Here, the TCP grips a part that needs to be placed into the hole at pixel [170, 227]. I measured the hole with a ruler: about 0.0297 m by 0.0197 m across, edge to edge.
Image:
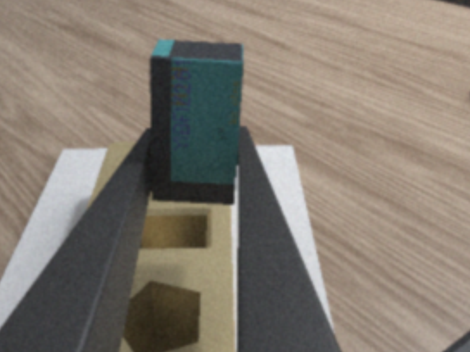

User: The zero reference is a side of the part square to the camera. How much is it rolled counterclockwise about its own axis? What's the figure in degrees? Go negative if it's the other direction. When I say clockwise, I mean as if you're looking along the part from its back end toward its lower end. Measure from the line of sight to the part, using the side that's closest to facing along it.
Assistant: -3

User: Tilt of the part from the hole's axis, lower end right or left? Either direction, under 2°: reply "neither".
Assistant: left

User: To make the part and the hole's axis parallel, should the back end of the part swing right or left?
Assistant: left

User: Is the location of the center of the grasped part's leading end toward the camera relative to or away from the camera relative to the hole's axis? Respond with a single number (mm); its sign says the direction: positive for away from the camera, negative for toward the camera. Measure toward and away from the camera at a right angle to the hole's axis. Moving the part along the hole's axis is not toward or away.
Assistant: -19.7

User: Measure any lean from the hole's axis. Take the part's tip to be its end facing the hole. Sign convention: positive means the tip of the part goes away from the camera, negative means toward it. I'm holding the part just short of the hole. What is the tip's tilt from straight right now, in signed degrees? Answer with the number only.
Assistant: -4

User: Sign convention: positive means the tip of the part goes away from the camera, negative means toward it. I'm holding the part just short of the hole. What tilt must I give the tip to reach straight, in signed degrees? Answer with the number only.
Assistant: 4
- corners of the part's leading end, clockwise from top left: (159, 173), (233, 177), (233, 205), (152, 201)
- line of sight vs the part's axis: 56°
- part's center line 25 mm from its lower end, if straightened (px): (191, 128)
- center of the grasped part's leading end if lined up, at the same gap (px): (165, 158)
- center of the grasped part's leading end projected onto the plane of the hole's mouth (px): (198, 260)
